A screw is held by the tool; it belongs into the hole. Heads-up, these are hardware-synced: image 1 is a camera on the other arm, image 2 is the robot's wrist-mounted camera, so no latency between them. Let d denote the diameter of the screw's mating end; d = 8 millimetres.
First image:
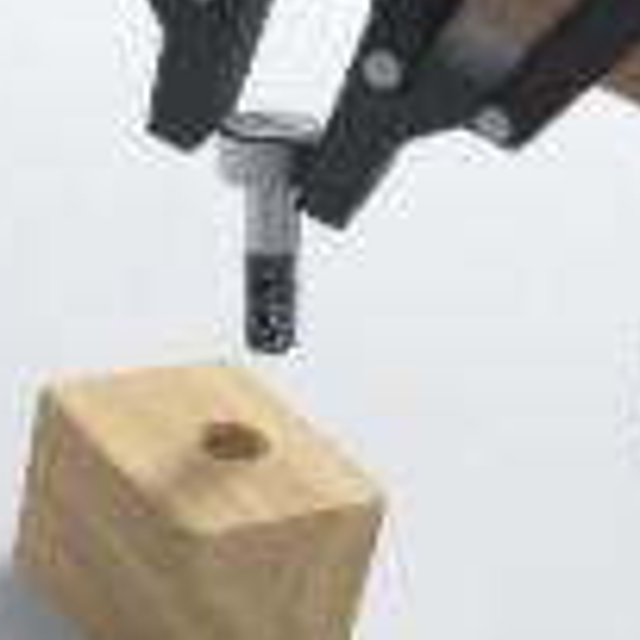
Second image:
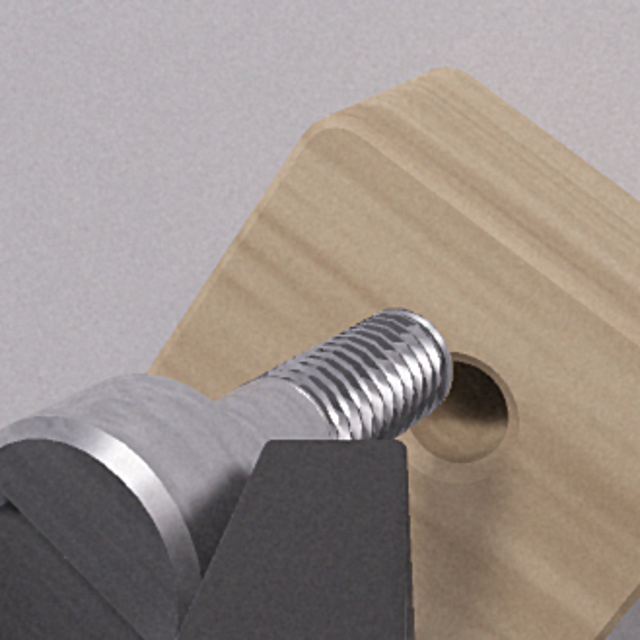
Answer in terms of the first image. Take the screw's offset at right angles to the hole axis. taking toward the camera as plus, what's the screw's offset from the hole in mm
-8.3 mm
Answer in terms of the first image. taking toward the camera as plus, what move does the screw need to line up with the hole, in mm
+8.3 mm
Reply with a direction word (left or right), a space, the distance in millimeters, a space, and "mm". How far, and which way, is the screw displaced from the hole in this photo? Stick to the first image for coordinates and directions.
right 2.6 mm
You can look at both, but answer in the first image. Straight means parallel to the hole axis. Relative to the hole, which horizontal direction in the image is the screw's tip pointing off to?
Right
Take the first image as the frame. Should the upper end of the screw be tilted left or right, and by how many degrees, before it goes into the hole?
Right, 10 degrees
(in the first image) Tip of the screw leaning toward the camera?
Yes
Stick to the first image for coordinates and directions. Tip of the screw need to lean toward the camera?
No
